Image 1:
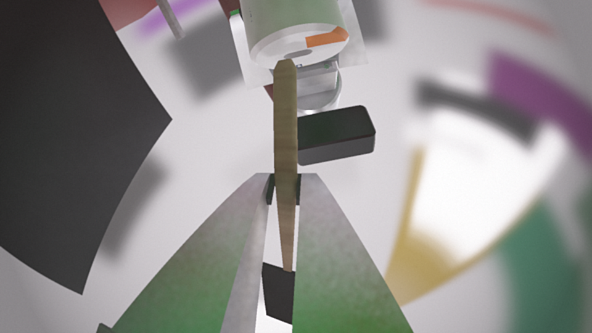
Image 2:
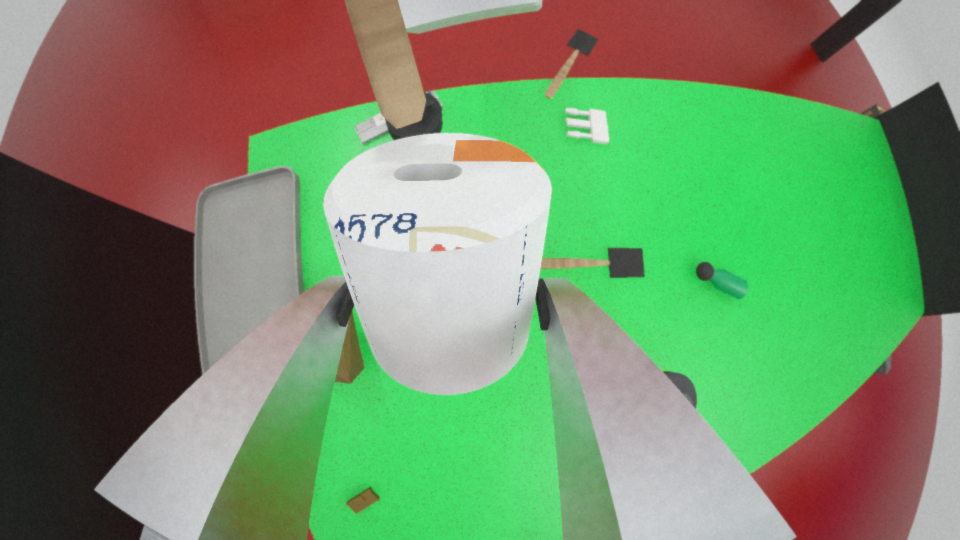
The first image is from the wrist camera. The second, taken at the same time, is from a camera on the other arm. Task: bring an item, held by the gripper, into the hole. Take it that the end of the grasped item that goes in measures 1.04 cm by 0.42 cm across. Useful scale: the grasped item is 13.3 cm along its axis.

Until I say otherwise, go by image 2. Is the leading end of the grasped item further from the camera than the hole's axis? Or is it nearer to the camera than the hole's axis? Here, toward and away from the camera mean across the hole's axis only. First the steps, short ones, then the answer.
Image 2: leading end at (408, 123), hole at (427, 171)
Image 1: leading end at (284, 60), hole at (298, 54)
Let g be the gap along the axis, d the offset away from image 2's camera, and s the offset to the right in image 2
s ≈ -3.1 mm
In image 2 it looks 11.5 mm out along the axis: 0.9 g + 0.44 d + 0.01 s = 11.5
In image 1 it looks 1.2 mm out along the axis: 0.93 g - 0.36 d - 0.08 s = 1.2
Solving: g = 6.2 mm, d = 13.5 mm
=> Further
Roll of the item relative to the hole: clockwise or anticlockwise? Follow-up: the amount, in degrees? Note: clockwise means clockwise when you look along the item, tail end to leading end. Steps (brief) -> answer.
Across its leading end, its midline runs from (395, 127) to (421, 118)
Matched to the hole, that would run from (395, 126) to (421, 120)
So it's rolled about 19° anticlockwise
=> 19° anticlockwise
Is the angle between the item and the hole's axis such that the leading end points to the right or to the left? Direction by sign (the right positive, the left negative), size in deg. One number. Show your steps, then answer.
Leading end at (408, 123)
20 mm back along its center line: (383, 39)
If it were straight, that would be at (402, 36)
The difference has a component of 19.5 px to the left
At about 4.86 px/mm, that's 19.5 / 4.86 = 4.0 mm
Its tail end leans asin(4.0 / 20) = 12° that way, so its leading end points to the right
=> +12
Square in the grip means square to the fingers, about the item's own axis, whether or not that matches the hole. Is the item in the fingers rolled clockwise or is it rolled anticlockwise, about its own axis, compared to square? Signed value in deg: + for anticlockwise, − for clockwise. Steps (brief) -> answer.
Across its leading end, its midline runs from (395, 127) to (421, 118)
Square in the fingers, that would run from (396, 126) to (421, 120)
So it's rolled about 23° anticlockwise
=> +23
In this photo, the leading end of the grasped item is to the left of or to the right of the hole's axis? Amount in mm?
3.1 mm left
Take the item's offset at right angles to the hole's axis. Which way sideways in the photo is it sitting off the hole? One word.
left
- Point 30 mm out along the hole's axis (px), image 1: (312, 114)
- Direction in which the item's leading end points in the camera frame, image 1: [-0.01, -0.99, -0.15]
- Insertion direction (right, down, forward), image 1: [-0.21, -0.97, -0.12]
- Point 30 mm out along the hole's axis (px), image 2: (418, 19)
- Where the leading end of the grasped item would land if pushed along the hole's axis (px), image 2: (411, 148)
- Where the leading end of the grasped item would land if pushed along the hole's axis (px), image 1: (281, 47)
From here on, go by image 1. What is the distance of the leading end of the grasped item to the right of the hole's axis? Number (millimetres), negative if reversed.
-6.2
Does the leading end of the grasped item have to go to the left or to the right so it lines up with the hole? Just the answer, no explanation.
Right
